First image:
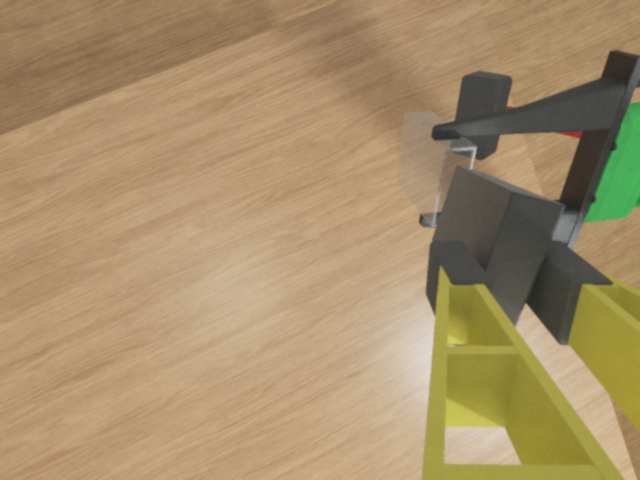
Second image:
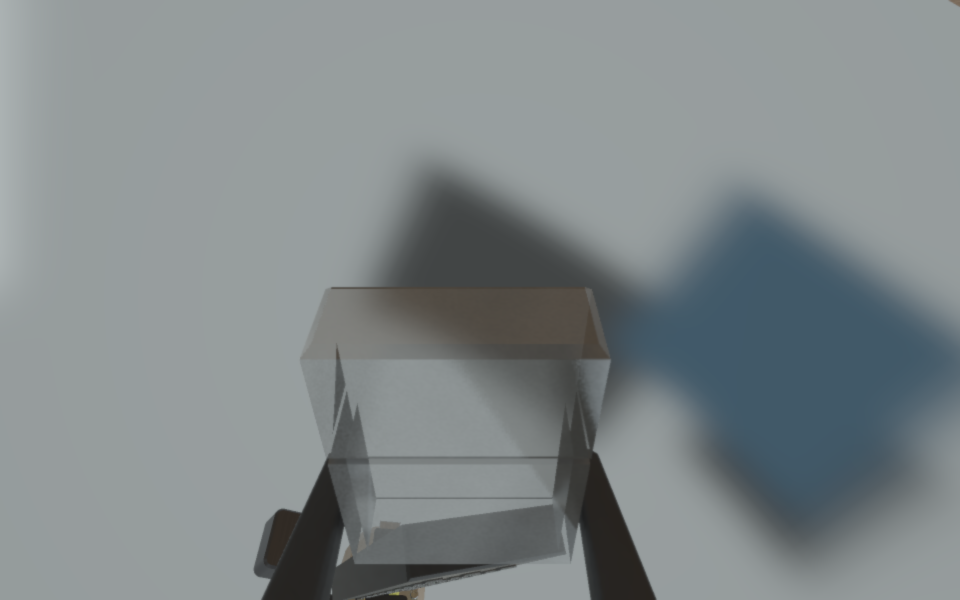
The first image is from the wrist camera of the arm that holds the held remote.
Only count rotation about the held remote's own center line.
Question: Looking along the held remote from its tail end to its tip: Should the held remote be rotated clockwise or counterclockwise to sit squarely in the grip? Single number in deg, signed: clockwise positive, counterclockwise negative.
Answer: -14.9

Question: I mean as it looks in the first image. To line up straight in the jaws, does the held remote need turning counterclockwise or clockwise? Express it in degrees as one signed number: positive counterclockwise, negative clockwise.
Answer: +14.9

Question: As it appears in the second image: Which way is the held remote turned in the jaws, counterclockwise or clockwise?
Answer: Counterclockwise
